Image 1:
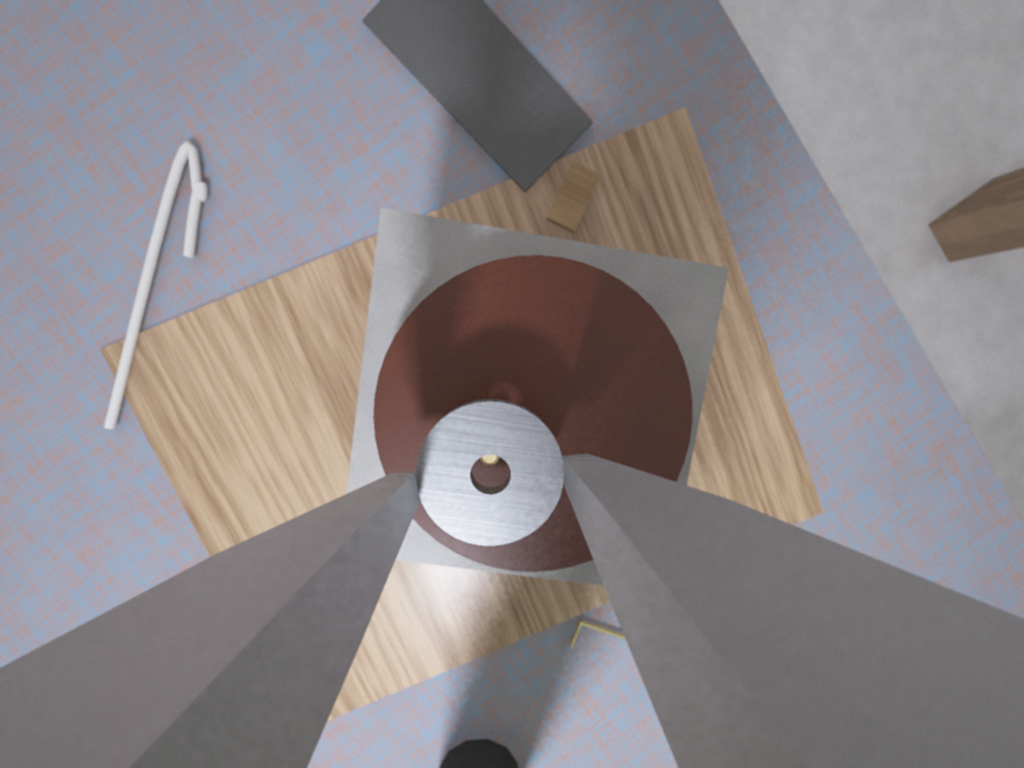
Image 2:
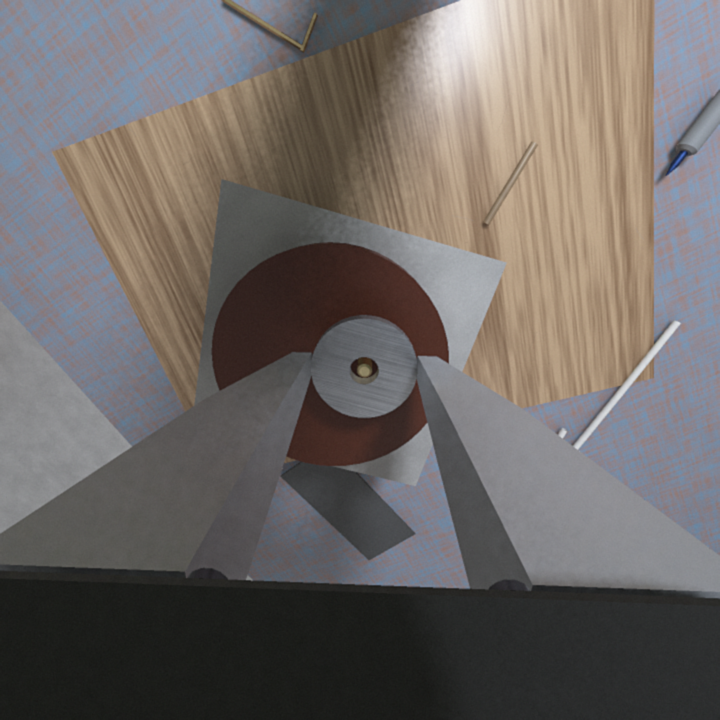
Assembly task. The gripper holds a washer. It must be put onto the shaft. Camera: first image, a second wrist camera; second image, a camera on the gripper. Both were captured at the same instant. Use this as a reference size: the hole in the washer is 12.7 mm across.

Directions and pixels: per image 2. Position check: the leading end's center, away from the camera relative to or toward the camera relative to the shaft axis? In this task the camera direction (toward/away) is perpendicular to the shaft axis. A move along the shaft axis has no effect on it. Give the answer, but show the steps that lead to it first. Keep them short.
Image 2: leading end at (364, 365), shaft at (364, 371)
Image 1: leading end at (491, 468), shaft at (489, 456)
Let g be the gap along the axis, d the offset away from image 2's camera, and s the offset to the right in image 2
s ≈ -0.2 mm
In image 2 it looks -2.9 mm out along the axis: 0.38 g + 0.92 d = -2.9
In image 1 it looks 3.9 mm out along the axis: 0.26 g - 0.95 d + 0.19 s = 3.9
Solving: g = 1.4 mm, d = -3.7 mm
Answer: Toward
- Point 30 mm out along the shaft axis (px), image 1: (486, 486)
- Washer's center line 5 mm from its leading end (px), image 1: (490, 473)
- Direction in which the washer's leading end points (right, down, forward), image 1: [-0.05, -0.10, 0.99]
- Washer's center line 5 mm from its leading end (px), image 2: (364, 369)
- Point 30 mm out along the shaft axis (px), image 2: (363, 402)
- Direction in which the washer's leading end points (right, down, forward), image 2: [0.02, -0.35, 0.94]
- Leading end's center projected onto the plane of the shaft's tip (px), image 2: (364, 363)
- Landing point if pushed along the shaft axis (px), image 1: (491, 467)
